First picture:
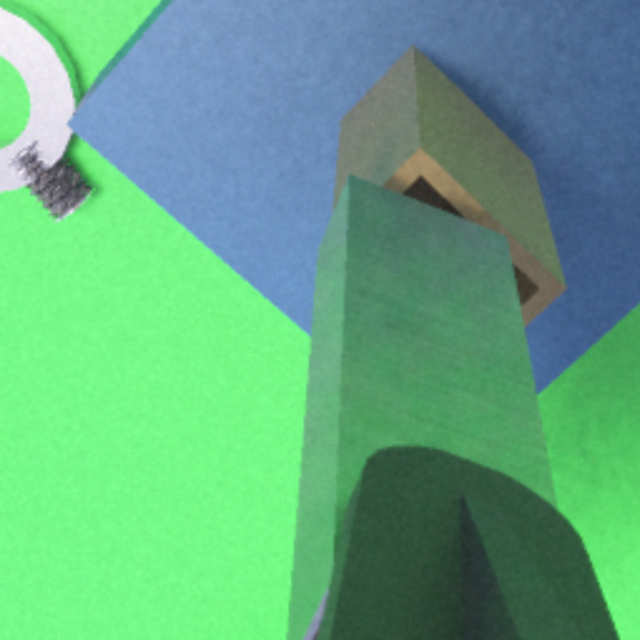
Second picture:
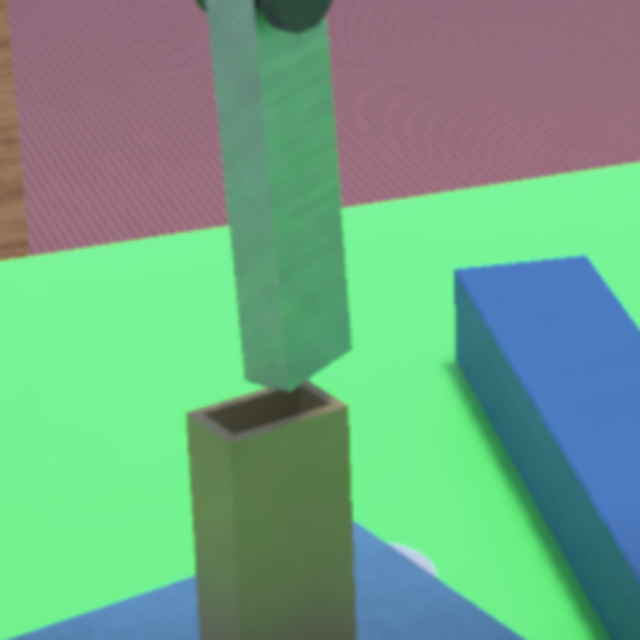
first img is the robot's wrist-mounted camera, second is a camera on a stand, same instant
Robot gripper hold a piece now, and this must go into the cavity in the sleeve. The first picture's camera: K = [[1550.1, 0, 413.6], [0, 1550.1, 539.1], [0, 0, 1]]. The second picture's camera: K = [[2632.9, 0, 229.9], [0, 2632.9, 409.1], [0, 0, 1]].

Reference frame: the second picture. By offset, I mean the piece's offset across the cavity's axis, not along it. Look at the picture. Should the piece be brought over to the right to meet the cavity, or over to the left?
left
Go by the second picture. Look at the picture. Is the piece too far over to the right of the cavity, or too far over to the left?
right
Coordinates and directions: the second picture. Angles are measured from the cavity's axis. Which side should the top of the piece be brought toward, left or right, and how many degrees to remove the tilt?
Right, 2°
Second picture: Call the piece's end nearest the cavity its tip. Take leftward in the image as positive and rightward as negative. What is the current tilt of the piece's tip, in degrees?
-2°
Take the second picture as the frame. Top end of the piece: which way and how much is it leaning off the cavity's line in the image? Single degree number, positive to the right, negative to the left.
-2°
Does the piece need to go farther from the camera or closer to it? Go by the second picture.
Closer to the camera, by 3.4 mm.
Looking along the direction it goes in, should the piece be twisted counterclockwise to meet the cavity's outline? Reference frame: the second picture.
No.
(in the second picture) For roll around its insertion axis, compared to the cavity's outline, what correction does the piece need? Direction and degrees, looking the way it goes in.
Clockwise 21°
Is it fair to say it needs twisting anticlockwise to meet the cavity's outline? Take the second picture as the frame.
No
